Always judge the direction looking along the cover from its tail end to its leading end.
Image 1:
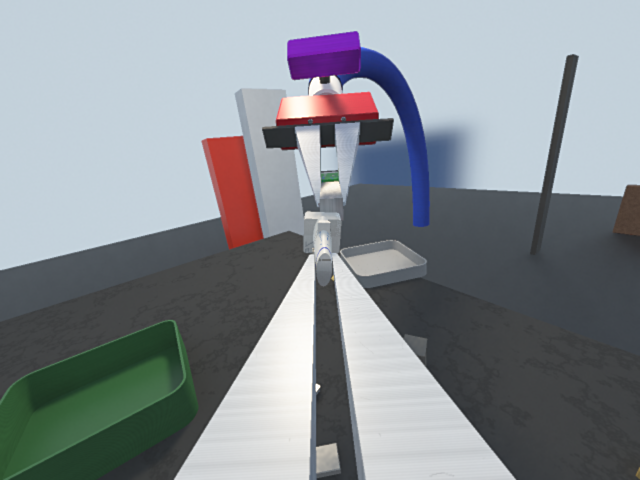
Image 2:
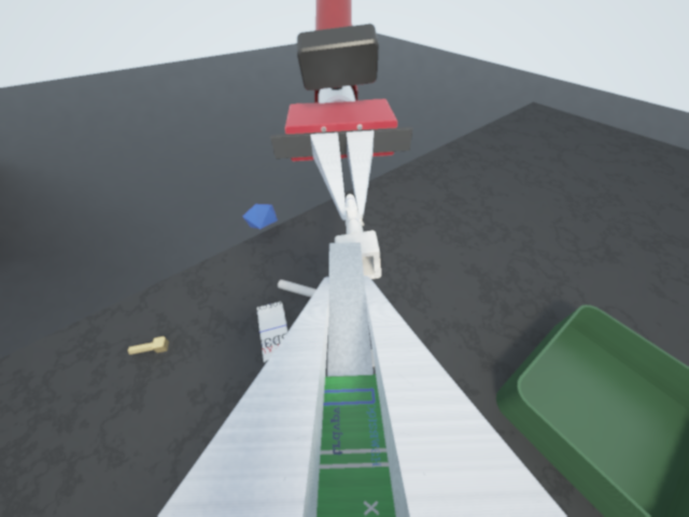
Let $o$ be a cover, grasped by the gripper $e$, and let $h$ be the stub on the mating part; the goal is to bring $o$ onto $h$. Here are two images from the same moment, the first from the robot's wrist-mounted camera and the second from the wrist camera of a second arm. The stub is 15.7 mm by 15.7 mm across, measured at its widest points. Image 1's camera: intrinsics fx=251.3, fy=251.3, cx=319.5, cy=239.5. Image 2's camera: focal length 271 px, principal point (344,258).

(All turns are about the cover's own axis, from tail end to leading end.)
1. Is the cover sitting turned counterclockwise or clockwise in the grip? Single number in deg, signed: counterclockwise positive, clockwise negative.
-6

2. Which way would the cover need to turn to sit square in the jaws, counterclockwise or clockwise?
Counterclockwise
